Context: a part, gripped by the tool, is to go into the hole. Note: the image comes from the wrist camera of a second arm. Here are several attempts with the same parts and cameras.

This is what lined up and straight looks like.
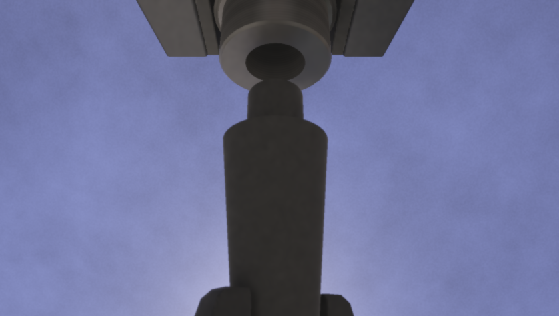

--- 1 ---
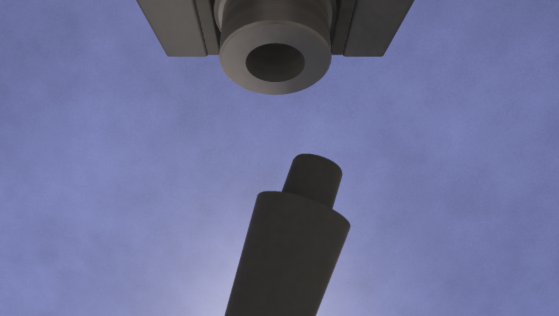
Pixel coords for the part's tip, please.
(318, 166)

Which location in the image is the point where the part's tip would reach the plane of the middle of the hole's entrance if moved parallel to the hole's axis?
(314, 92)

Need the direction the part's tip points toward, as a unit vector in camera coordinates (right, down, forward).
[0.33, -0.86, 0.39]

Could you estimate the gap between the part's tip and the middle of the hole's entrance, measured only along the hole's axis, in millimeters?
14.2 mm

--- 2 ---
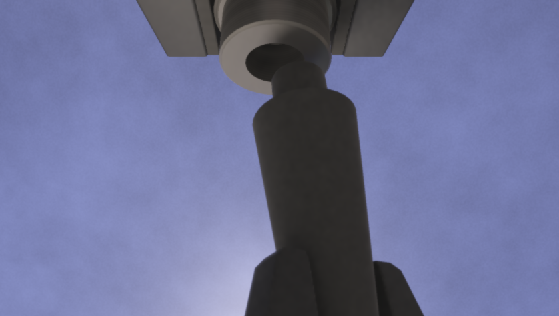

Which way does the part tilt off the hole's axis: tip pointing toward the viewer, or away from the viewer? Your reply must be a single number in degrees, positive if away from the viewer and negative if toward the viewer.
5

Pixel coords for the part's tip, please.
(297, 79)

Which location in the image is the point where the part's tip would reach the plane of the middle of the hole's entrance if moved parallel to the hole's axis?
(297, 63)

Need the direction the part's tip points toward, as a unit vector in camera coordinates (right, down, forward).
[-0.08, -0.85, 0.51]

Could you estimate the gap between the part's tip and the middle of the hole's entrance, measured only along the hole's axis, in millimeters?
3.2 mm

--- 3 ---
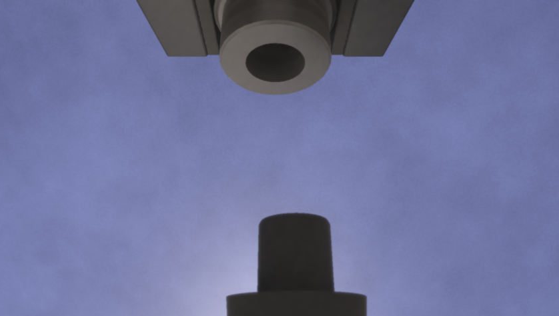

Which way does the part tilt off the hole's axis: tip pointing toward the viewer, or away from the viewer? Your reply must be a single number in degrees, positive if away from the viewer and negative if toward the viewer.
0

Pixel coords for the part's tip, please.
(294, 222)

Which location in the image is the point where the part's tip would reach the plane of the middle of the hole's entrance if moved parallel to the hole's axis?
(290, 43)

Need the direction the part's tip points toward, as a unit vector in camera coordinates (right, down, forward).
[0.00, -0.90, 0.43]

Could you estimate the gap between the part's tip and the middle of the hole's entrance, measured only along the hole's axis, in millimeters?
27.0 mm

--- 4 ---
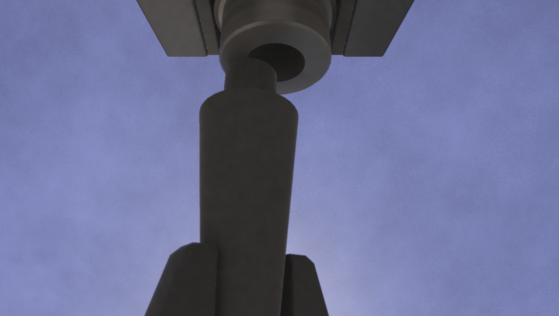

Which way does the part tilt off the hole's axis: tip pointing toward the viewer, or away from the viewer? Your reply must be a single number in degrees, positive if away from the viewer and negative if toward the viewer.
2

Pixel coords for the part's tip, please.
(251, 75)

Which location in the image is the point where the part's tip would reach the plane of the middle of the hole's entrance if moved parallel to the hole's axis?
(251, 69)

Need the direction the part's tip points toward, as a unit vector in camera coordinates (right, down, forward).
[0.01, -0.89, 0.46]

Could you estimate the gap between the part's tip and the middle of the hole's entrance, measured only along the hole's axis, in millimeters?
1.2 mm

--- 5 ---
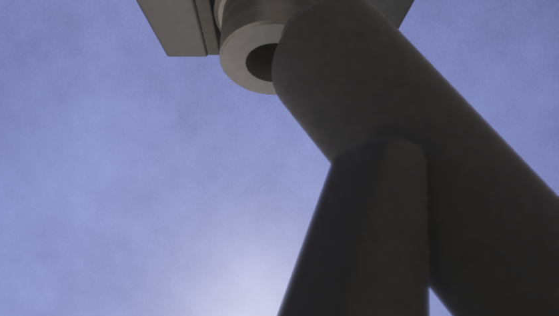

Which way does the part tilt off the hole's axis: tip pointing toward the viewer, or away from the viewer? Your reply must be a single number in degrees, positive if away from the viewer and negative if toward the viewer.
24

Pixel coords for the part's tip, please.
(309, 36)

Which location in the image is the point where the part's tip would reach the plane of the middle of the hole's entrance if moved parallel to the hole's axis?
(308, 17)

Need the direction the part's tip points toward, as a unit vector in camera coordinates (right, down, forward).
[-0.27, -0.62, 0.74]

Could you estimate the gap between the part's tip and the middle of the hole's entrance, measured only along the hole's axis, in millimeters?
3.4 mm

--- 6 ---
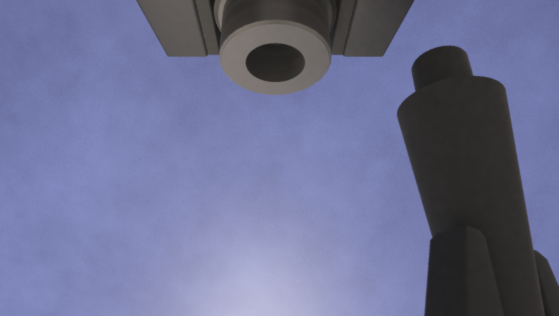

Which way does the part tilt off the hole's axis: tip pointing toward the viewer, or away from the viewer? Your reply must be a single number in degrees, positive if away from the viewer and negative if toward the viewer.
0

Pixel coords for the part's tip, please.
(438, 62)

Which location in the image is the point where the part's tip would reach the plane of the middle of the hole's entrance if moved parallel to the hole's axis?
(438, 62)

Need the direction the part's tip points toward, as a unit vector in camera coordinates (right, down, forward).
[0.00, -0.90, 0.43]

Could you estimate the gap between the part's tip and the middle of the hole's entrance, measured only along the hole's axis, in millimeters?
0.1 mm

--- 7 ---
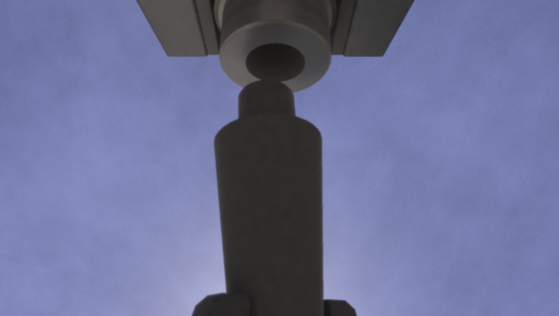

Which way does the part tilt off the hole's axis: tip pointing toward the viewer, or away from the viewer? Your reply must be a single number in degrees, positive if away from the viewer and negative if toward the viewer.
4

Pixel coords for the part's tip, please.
(266, 97)

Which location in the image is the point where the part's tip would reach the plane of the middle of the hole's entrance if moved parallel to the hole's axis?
(266, 60)

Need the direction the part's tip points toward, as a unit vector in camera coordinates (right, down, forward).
[-0.05, -0.87, 0.48]

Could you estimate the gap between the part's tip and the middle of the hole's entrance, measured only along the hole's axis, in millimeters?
6.9 mm
